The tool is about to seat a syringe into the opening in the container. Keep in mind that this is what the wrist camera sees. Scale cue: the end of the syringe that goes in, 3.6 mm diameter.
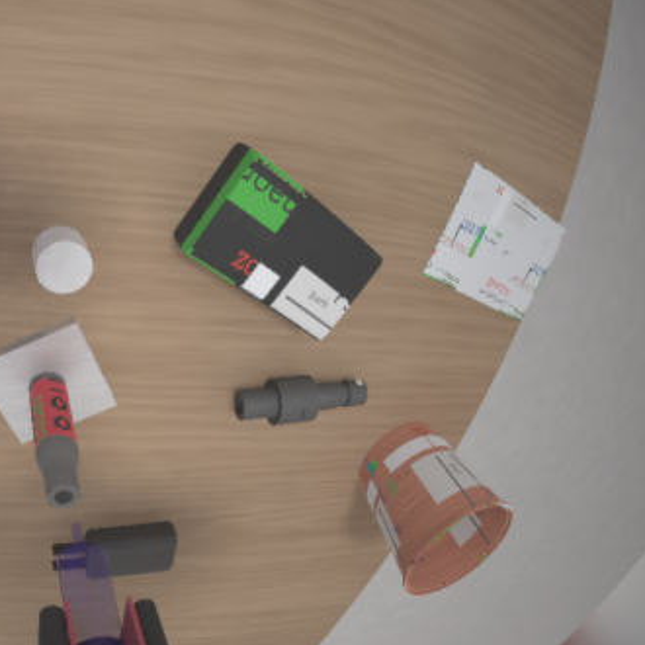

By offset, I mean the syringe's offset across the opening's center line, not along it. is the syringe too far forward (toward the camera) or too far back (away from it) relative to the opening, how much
too far back, 3.6 mm

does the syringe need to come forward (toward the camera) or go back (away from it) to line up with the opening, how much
forward, 3.6 mm

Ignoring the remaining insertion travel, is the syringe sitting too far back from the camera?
Yes.

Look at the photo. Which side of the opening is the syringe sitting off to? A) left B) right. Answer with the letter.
B

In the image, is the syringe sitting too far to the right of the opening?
Yes
